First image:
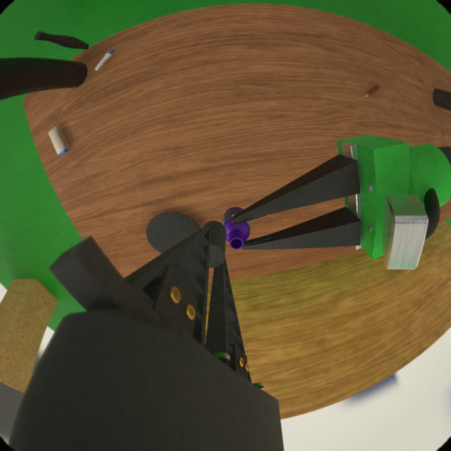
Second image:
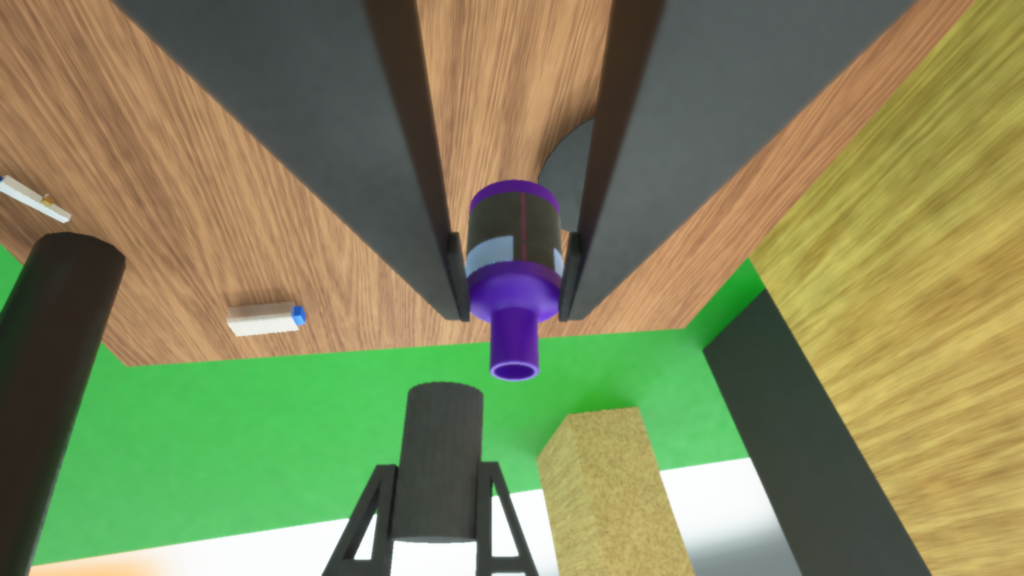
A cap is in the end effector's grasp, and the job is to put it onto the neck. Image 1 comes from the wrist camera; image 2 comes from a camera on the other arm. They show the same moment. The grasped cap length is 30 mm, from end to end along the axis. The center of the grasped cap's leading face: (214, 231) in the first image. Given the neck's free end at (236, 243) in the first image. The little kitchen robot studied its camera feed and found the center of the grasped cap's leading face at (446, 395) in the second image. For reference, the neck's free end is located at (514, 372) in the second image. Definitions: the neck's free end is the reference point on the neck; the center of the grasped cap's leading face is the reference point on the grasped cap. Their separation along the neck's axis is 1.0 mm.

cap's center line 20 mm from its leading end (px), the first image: (211, 247)
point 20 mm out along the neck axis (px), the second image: (514, 470)
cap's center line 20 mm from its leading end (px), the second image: (439, 486)
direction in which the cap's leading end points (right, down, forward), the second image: [0.00, -0.85, 0.53]
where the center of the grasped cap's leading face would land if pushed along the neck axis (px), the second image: (446, 391)
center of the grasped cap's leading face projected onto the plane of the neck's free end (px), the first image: (214, 230)
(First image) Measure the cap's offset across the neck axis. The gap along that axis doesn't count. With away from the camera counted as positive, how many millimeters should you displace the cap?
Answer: 10 mm
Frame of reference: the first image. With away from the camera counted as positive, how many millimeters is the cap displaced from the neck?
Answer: -10 mm
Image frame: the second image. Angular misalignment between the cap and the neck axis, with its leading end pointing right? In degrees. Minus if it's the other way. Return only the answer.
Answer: 0
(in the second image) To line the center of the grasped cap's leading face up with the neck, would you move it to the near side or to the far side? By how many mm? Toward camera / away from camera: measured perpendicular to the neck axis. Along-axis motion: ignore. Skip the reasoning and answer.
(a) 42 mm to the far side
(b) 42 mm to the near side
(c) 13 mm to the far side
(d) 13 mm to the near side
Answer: d
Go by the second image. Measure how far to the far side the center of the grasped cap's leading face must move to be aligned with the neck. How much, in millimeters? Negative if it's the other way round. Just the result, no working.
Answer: -13
